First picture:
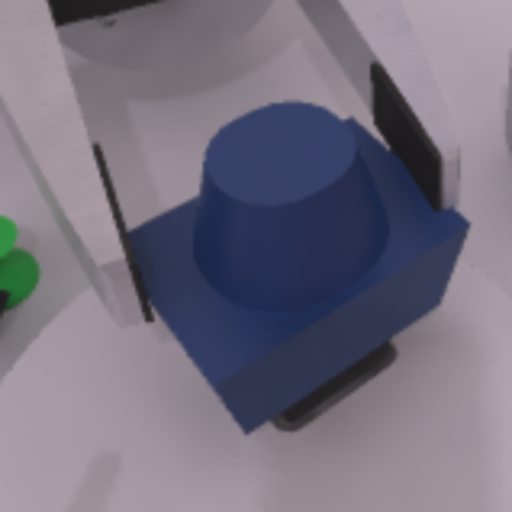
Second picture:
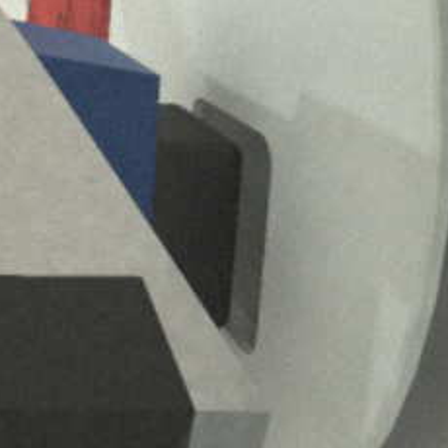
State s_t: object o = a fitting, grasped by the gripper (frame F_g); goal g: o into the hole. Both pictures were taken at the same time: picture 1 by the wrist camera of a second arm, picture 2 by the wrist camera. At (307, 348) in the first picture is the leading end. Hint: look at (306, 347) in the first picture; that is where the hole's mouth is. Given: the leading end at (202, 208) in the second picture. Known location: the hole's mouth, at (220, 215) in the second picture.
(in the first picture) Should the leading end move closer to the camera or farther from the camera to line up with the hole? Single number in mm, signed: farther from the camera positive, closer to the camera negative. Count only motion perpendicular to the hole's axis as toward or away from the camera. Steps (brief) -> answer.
The first picture: leading end at (307, 348), hole at (306, 347)
The second picture: leading end at (202, 208), hole at (220, 215)
Let g be the gap along the axis, d the offset away from the first picture's camera, and s the offset to the right in the first picture
s ≈ 0.4 mm
In the first picture it looks -0.2 mm out along the axis: 0.57 g + 0.82 d = -0.2
In the second picture it looks 2.5 mm out along the axis: 0.94 g - 0.24 d + 0.26 s = 2.5
Solving: g = 2.1 mm, d = -1.7 mm
Answer: 1.7
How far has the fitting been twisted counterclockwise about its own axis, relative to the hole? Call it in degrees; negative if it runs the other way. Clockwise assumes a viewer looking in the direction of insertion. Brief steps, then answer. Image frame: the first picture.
Across its leading end, its midline runs from (256, 381) to (356, 317)
Matched to the hole, that would run from (256, 382) to (356, 316)
So it's rolled about 1° clockwise
Answer: -1
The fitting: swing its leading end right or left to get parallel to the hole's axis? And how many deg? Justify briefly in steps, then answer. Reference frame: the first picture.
Leading end at (307, 348)
50 mm back along its center line: (287, 194)
If it were straight, that would be at (287, 194)
The difference has a component of 0.0 px left
At about 5.36 px/mm, that's 0.0 / 5.36 = 0.0 mm
Its back end leans asin(0.0 / 50) = 0° that way
Answer: 0 degrees
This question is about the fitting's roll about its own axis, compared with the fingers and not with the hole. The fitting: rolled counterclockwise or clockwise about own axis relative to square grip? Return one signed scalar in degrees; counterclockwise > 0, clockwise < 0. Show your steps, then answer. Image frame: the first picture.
Across its leading end, its midline runs from (256, 381) to (356, 317)
Square in the fingers, that would run from (250, 371) to (363, 326)
So it's rolled about 13° counterclockwise
Answer: 13
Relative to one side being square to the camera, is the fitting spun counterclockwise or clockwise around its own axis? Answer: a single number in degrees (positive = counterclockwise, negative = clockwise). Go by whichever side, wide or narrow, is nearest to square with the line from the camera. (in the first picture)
27
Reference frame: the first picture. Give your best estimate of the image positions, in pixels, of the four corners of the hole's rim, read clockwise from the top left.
(207, 340), (323, 268), (405, 355), (285, 440)
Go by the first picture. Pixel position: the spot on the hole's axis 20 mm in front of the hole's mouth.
(298, 292)
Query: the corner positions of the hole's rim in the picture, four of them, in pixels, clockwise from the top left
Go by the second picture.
(192, 92), (274, 140), (254, 367), (180, 271)
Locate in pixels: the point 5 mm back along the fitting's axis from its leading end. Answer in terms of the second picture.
(170, 208)
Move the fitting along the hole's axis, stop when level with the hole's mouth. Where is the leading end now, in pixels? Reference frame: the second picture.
(216, 208)
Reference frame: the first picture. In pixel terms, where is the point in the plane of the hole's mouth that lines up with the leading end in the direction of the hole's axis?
(308, 354)
